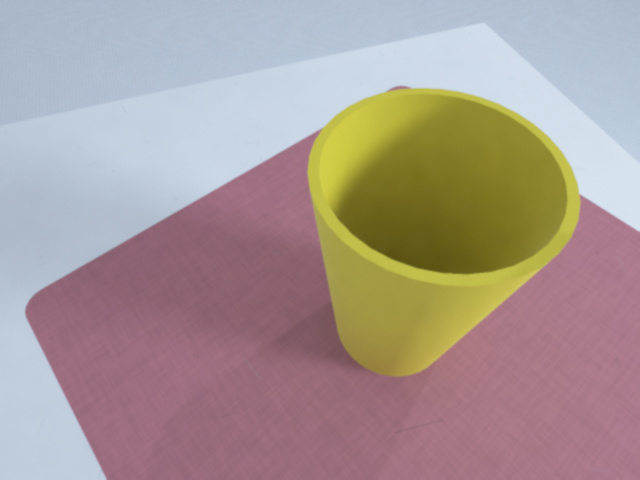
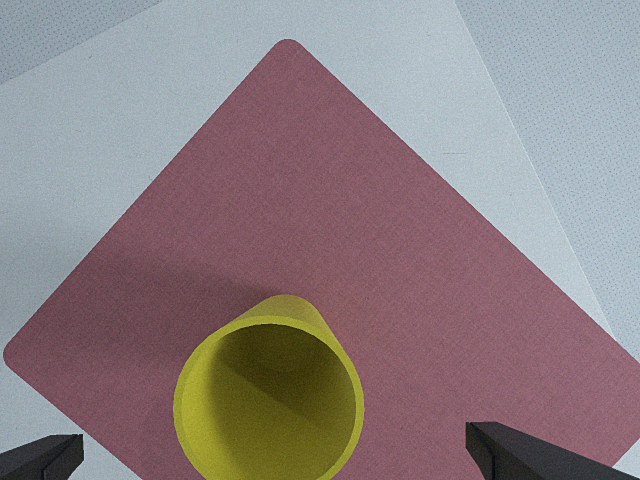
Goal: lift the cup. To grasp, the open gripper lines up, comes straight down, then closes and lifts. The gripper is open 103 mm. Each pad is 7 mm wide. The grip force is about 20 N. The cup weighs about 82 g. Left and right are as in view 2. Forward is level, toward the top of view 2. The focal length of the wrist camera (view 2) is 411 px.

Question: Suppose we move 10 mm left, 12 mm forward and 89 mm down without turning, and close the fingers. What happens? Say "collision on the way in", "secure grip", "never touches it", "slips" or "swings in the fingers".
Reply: slips
